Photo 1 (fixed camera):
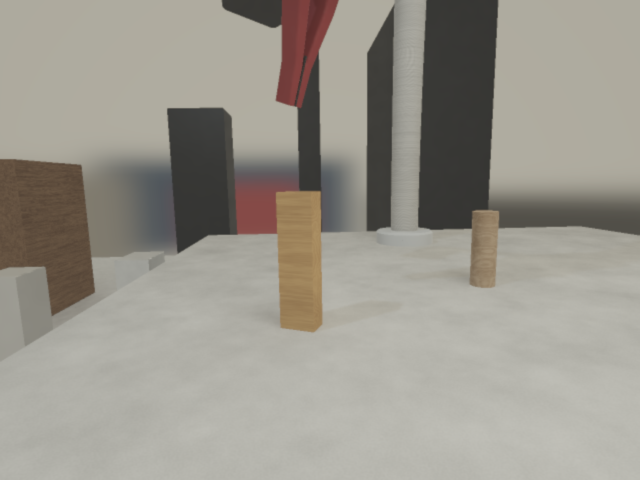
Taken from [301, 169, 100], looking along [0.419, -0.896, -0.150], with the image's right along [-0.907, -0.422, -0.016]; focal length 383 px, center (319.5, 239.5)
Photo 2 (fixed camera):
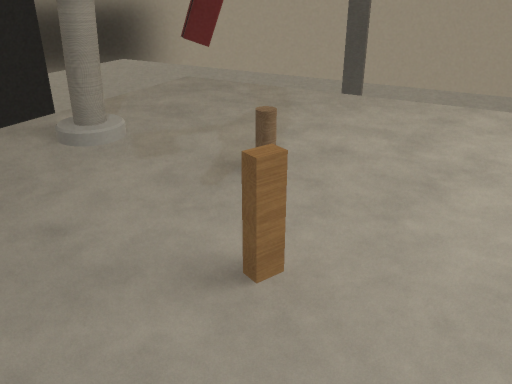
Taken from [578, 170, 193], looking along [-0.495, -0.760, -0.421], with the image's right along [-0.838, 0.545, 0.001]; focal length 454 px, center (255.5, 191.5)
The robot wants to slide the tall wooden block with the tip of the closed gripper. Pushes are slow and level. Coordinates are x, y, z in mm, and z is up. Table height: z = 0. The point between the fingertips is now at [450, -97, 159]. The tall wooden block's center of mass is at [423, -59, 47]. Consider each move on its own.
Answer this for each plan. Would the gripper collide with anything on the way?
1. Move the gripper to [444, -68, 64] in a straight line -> Yes.
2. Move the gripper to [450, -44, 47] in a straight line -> Yes.
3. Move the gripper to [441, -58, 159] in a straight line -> No.
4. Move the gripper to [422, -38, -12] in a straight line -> Yes.
